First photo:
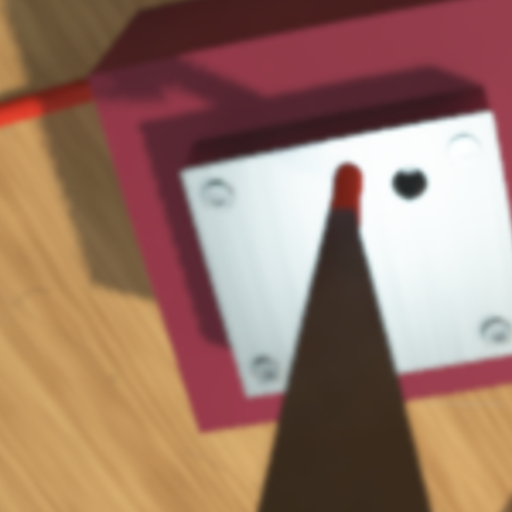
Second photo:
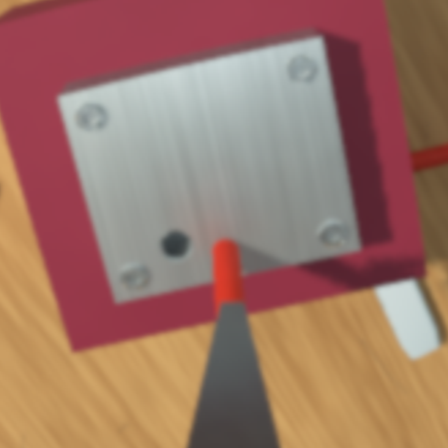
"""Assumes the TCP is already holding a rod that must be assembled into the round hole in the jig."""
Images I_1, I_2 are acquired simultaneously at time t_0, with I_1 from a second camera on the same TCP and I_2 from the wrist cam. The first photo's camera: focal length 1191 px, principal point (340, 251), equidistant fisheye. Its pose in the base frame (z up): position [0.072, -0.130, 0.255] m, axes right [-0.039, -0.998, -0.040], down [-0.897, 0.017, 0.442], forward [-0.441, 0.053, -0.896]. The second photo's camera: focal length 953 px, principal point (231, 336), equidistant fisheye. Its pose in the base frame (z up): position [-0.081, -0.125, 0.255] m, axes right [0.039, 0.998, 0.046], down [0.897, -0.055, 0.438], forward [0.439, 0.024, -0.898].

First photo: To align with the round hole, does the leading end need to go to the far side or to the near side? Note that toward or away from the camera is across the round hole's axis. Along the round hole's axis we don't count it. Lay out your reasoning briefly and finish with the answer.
The first photo: leading end at (348, 176), round hole at (409, 183)
The second photo: leading end at (225, 251), round hole at (176, 245)
Let g be the gap along the axis, d the offset away from the first photo's camera, and s the offset to the right in the first photo
s ≈ -10.7 mm
In the first photo it looks -1.5 mm out along the axis: 0.39 g + 0.92 d + 0.06 s = -1.5
In the second photo it looks 0.9 mm out along the axis: 0.35 g - 0.94 d + 0.03 s = 0.9
Solving: g = 0.5 mm, d = -1.1 mm
Answer: Far side
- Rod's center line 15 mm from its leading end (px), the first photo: (345, 205)
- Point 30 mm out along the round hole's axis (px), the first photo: (411, 260)
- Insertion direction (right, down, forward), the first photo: [0.04, -0.44, 0.90]
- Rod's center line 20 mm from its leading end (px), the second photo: (229, 294)
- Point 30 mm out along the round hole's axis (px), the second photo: (175, 302)
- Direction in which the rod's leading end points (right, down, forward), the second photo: [-0.04, -0.50, 0.86]
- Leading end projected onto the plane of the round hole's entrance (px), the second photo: (225, 250)
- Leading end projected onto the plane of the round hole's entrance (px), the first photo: (348, 175)
